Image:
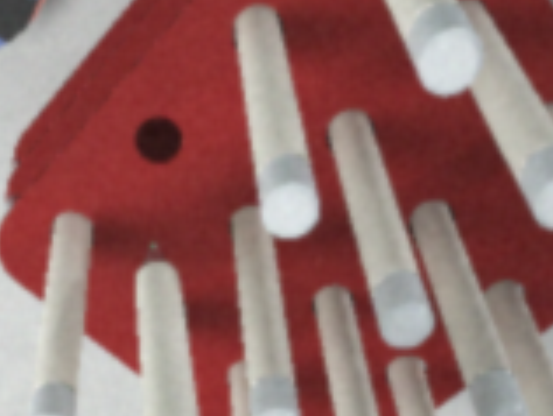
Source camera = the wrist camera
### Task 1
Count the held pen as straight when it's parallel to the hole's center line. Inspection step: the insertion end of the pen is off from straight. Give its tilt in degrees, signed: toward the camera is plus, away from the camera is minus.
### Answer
-6°
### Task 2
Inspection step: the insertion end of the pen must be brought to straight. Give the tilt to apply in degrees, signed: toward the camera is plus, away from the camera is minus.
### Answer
6°
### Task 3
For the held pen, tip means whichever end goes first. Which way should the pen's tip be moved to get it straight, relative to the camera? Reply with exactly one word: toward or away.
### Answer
toward
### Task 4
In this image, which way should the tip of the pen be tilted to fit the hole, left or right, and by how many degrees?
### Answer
Right, 2 degrees
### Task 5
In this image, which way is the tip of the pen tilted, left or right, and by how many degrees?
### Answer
Left, 2 degrees
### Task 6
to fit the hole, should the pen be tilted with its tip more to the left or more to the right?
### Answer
right
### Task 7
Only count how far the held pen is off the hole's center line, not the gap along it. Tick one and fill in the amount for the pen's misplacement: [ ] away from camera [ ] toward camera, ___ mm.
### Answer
Away from camera, 14.1 mm
